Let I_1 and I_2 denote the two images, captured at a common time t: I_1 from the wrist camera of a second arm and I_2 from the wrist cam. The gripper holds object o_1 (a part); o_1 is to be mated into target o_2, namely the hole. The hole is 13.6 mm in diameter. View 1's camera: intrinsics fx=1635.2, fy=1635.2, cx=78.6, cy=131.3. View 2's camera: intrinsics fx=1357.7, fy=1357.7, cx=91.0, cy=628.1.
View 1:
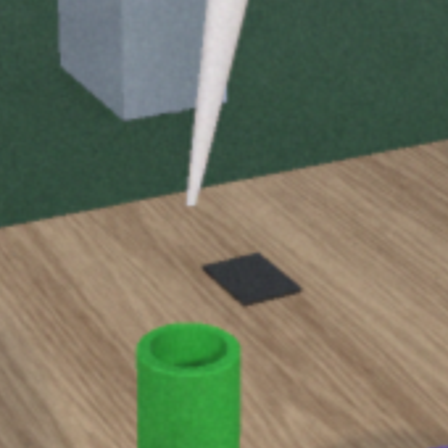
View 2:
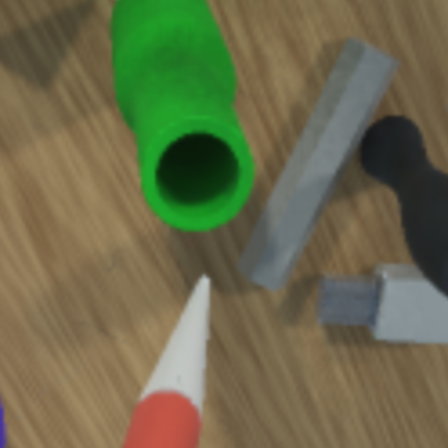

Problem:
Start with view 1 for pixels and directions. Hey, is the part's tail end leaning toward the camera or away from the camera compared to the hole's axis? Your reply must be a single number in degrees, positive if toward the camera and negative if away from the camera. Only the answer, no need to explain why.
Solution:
0

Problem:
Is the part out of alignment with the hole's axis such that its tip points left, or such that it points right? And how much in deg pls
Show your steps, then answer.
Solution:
Tip at (190, 203)
30 mm back along its center line: (219, 44)
If it were straight, that would be at (190, 41)
The difference has a component of 28.3 px right
At about 6.0 px/mm, that's 28.3 / 6.0 = 4.7 mm
Its tail end leans asin(4.7 / 30) = 9° that way, so its tip points left
Answer: 9 degrees left

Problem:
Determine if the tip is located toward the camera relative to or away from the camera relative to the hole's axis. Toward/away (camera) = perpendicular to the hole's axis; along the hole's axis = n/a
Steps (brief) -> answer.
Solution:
View 1: tip at (190, 203), hole at (188, 347)
View 2: tip at (204, 282), hole at (197, 175)
Let g be the gap along the axis, d the offset away from view 1's camera, and s the offset to the right in view 1
s ≈ 0.4 mm
In view 1 it looks 24.8 mm out along the axis: 0.86 g + 0.51 d = 24.8
In view 2 it looks 15.0 mm out along the axis: 0.26 g + 0.94 d - 0.23 s = 15.0
Solving: g = 23.1 mm, d = 9.7 mm
Answer: Away
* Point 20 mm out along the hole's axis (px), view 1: (188, 244)
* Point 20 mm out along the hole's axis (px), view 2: (206, 211)
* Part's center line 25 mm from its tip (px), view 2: (188, 342)
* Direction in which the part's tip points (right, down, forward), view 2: [0.16, -0.54, 0.83]
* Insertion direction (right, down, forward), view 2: [0.00, -0.55, 0.84]
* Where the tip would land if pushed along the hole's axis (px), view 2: (195, 235)
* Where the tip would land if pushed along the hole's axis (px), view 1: (190, 319)
